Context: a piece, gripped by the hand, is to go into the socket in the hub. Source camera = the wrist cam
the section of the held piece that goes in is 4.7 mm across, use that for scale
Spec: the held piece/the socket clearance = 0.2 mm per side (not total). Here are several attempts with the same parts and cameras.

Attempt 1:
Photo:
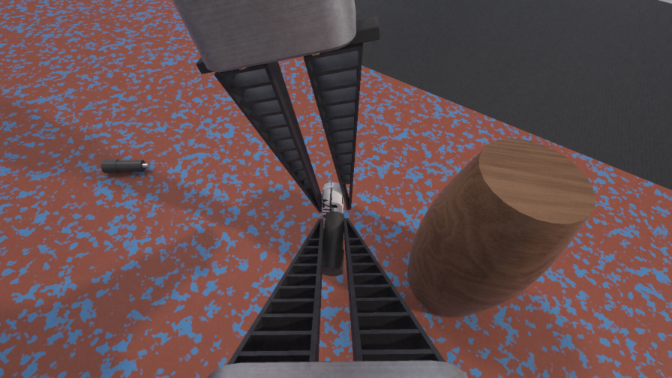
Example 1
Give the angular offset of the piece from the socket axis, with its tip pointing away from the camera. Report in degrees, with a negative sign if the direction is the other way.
2
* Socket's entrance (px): [334, 206]

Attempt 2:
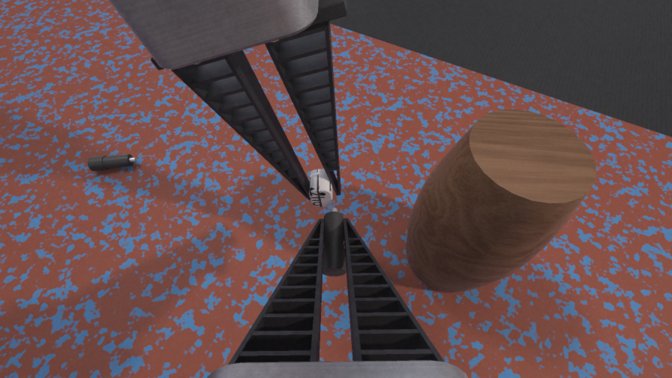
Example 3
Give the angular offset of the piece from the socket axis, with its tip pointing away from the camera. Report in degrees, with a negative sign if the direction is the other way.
7
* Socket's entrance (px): [322, 194]
